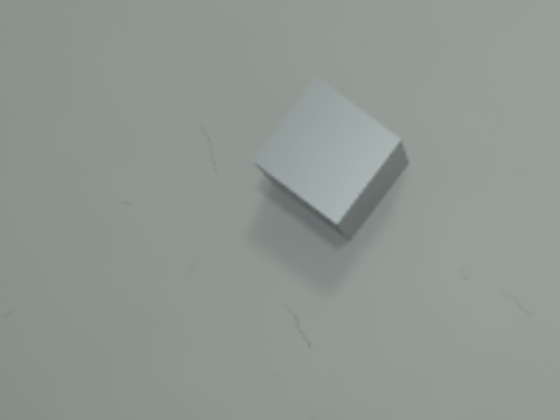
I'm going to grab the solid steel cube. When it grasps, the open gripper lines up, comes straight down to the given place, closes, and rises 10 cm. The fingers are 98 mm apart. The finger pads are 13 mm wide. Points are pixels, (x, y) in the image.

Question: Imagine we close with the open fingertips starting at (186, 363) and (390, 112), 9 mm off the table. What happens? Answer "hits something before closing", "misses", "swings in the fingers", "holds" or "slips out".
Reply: holds
